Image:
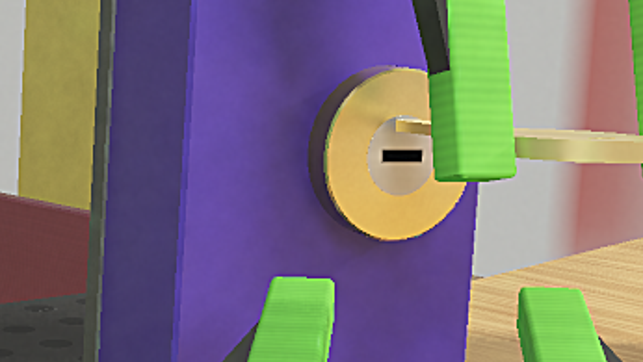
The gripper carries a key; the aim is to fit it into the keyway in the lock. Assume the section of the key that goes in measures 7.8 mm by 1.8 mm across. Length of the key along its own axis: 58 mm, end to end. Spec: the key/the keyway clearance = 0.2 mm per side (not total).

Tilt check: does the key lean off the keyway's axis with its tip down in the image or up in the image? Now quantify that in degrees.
2 degrees down

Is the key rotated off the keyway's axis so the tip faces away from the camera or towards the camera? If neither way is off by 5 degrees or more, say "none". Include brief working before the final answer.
If it were straight, the key would be seen about 33° from end-on
It's seen about 30° from end-on
Its rear end leans 33 - 30 = 3° towards the camera, so its tip points away from the camera
=> none

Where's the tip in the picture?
x=407, y=124

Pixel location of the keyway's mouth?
x=402, y=155

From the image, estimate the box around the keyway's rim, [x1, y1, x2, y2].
[381, 149, 422, 161]

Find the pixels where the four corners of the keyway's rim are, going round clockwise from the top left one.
x=382, y=149, x=422, y=149, x=421, y=161, x=381, y=161

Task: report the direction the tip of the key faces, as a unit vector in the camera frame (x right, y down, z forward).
[-0.49, -0.07, 0.87]

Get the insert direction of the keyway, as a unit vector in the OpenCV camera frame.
[-0.53, -0.12, 0.84]

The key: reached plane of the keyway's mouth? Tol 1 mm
yes

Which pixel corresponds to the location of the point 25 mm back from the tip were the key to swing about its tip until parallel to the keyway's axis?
x=494, y=143

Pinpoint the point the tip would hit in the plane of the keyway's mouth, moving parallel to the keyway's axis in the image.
x=406, y=124
